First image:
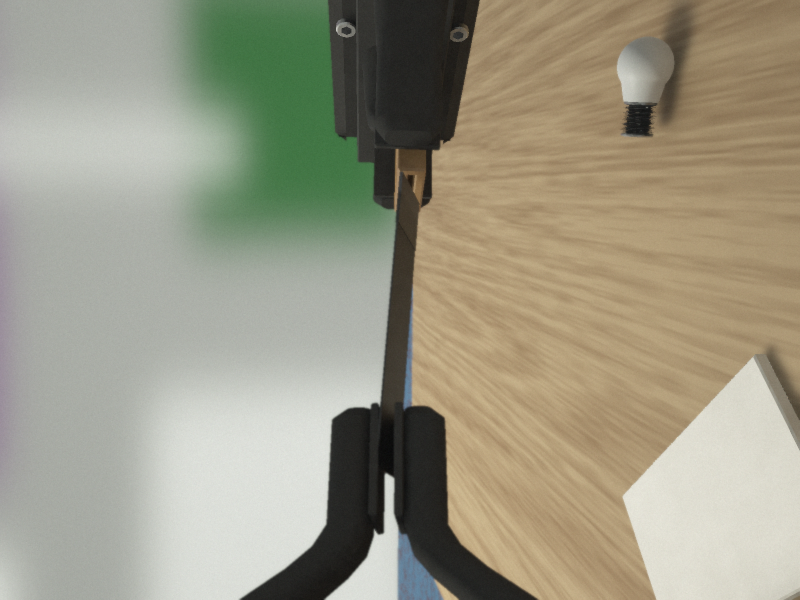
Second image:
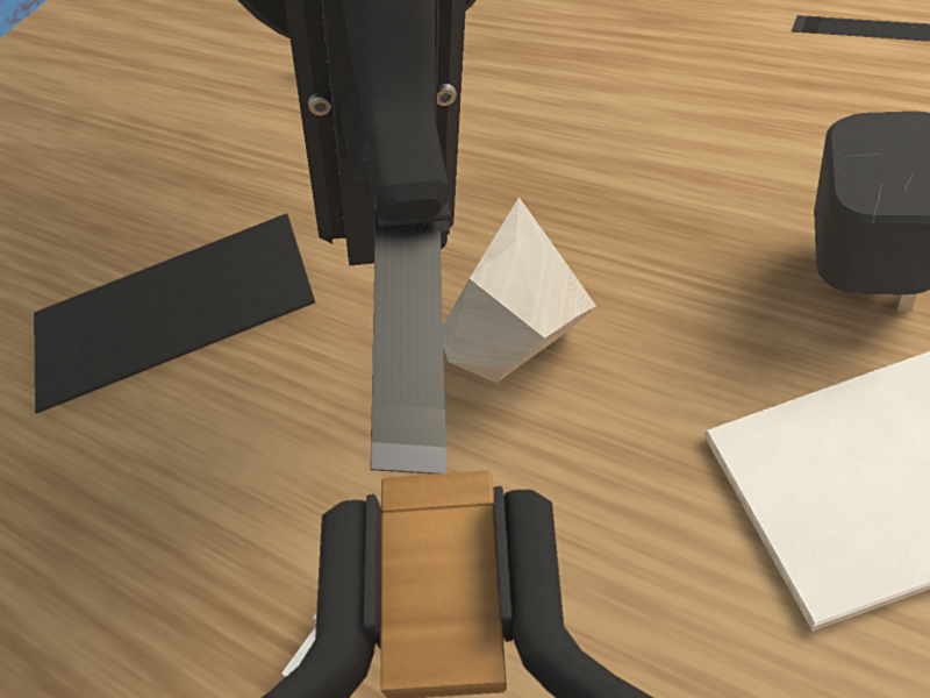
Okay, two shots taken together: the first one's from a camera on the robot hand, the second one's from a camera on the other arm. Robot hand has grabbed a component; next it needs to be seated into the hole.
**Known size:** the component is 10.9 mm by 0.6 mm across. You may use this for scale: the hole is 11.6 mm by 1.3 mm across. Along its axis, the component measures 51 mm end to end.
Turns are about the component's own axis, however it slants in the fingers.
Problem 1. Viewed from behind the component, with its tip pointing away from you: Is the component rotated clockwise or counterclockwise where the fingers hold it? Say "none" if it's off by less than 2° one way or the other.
Counterclockwise
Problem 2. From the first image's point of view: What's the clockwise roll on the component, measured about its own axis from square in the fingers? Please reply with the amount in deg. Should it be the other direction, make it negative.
-12.4
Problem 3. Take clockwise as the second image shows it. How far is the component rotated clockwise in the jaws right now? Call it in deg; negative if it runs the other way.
12.4
